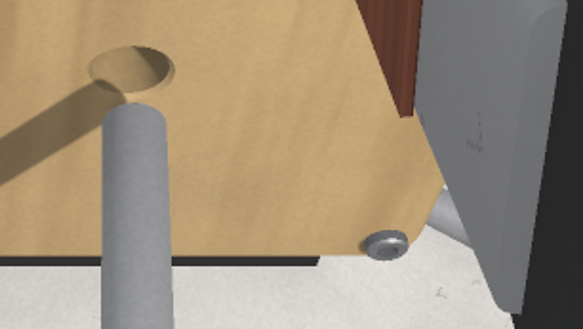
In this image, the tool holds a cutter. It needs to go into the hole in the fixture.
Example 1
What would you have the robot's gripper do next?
Tilt the cutter's tail end 3° right and 9° farther from the camera, pivoting on its leading end. Then slide it straight in.

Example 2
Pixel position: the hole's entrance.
(129, 73)

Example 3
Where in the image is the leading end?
(134, 120)

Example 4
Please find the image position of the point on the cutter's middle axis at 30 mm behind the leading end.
(137, 313)

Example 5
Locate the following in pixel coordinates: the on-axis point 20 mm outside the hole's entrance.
(141, 204)

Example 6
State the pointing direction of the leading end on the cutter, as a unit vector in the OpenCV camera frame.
[0.07, -0.66, 0.75]

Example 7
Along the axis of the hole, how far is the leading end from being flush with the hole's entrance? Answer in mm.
7.2 mm

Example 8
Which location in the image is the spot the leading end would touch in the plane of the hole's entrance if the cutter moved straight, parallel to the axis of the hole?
(130, 75)
